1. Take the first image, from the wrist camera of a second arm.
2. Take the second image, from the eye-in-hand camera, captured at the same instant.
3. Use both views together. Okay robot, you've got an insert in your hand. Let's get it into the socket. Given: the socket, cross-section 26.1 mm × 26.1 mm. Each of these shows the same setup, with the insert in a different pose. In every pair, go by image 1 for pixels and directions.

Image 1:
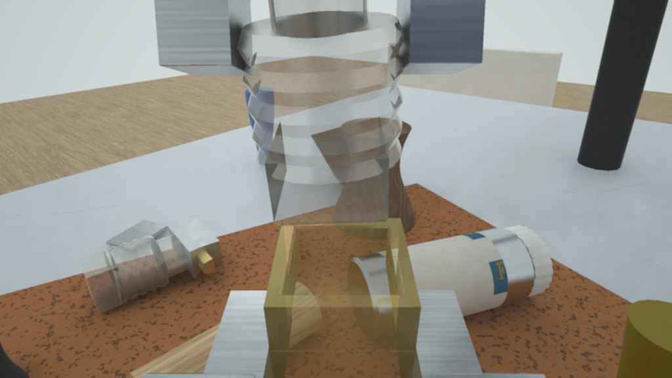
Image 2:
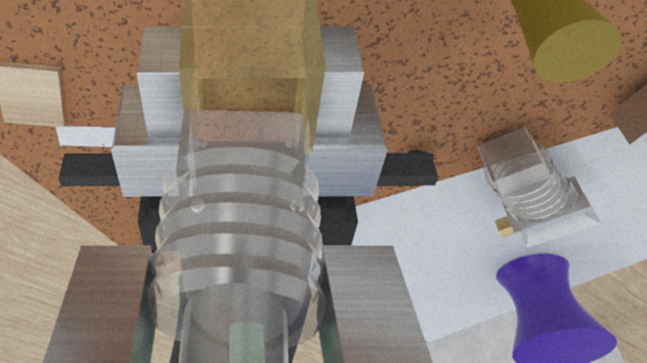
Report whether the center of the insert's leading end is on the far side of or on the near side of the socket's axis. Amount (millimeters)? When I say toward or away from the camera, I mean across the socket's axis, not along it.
6.3 mm to the far side
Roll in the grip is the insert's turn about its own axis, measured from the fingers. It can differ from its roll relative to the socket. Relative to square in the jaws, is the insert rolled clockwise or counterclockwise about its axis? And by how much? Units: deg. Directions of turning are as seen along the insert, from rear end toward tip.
0 degrees
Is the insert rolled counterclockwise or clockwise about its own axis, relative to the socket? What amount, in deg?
0 degrees
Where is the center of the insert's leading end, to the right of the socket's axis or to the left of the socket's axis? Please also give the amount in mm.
2.3 mm left
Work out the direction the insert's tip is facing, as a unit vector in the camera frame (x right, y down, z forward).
[0.05, 0.87, 0.50]
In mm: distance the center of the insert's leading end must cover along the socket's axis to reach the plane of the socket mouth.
14.2 mm

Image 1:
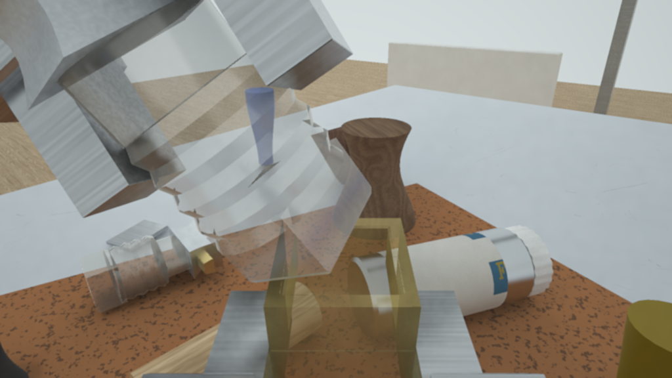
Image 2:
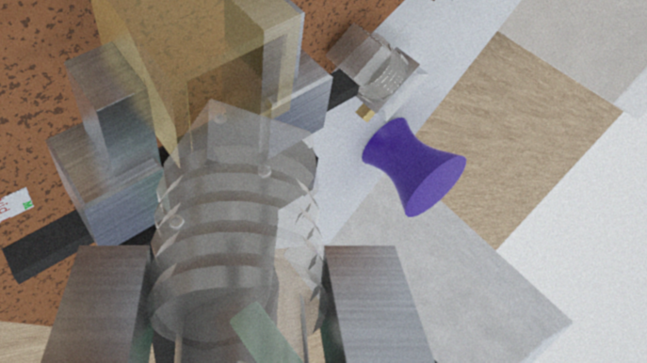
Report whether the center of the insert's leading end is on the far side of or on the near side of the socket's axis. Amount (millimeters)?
4.0 mm to the near side
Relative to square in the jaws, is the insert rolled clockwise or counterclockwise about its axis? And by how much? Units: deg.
27 degrees clockwise
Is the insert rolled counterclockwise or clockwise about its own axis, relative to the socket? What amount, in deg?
27 degrees clockwise
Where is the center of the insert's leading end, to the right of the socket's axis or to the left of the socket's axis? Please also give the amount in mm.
6.8 mm left
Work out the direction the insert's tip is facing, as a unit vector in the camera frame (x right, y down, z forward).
[0.56, 0.74, 0.38]
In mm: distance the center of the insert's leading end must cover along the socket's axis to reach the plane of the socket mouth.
9.1 mm

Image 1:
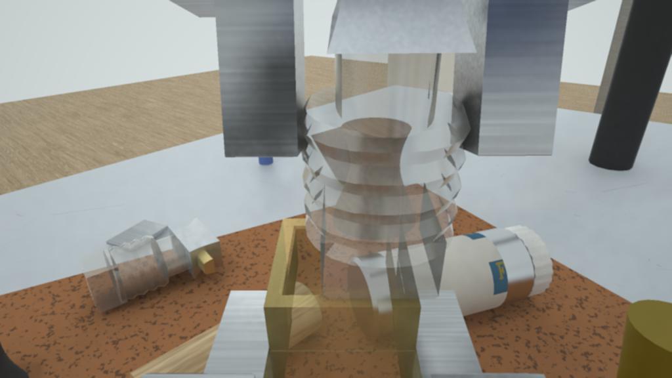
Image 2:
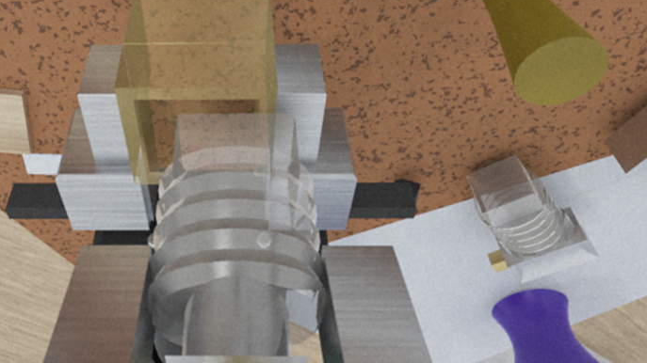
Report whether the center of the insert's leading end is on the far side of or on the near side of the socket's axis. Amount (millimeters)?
2.4 mm to the near side
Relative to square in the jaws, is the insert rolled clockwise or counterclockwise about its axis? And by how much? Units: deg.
0 degrees
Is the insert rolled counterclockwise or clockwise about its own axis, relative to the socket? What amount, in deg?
0 degrees
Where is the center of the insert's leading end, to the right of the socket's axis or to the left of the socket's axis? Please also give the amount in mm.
8.6 mm right
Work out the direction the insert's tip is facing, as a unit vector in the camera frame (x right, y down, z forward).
[0.01, 0.87, 0.49]
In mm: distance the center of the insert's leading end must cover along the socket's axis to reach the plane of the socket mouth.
0.2 mm

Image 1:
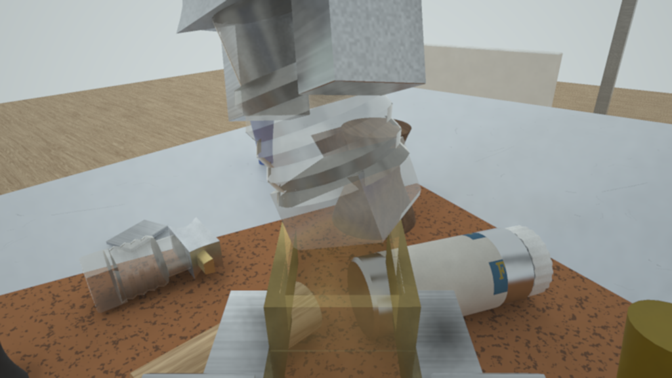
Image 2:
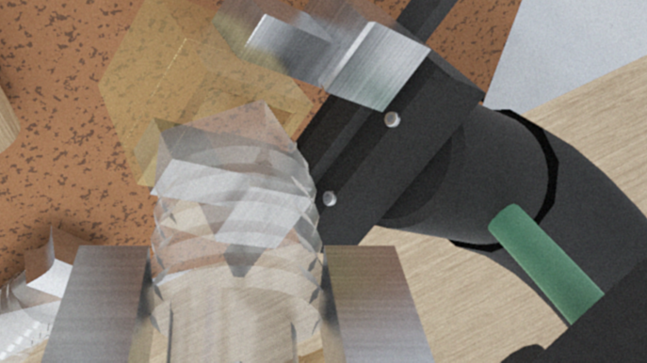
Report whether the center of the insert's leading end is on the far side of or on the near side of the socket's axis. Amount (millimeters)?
4.6 mm to the far side
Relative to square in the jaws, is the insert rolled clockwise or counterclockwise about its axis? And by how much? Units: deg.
26 degrees counterclockwise
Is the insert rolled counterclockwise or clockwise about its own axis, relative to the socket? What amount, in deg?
28 degrees clockwise
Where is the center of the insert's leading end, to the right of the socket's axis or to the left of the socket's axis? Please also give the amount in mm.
4.7 mm right
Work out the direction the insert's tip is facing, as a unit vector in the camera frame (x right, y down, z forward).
[0.36, 0.90, 0.25]
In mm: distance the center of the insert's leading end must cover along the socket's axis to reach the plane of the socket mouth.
7.5 mm

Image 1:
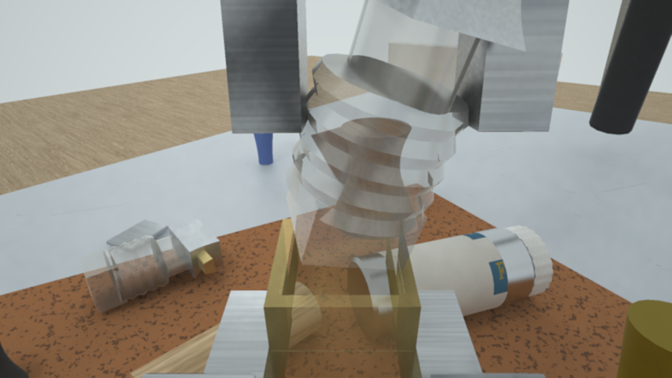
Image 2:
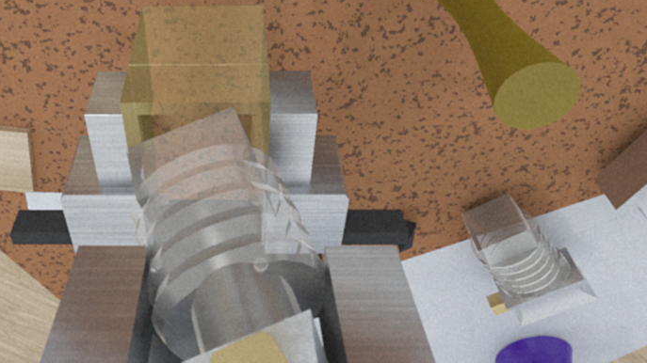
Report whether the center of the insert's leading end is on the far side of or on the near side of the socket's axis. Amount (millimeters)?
2.9 mm to the far side
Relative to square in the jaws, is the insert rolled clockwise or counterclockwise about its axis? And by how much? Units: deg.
14 degrees counterclockwise
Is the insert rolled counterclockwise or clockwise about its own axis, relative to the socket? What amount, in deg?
14 degrees counterclockwise
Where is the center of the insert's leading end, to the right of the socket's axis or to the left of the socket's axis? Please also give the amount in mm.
0.4 mm left
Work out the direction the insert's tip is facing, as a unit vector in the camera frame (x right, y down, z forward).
[-0.27, 0.84, 0.47]
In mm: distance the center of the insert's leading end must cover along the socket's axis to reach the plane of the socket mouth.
4.7 mm
